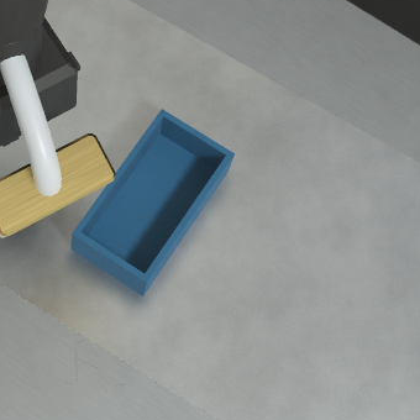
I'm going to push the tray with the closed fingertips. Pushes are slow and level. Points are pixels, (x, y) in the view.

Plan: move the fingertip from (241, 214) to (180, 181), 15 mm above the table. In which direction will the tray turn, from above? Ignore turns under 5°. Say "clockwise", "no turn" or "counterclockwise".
counterclockwise

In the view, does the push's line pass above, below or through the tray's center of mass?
Above it
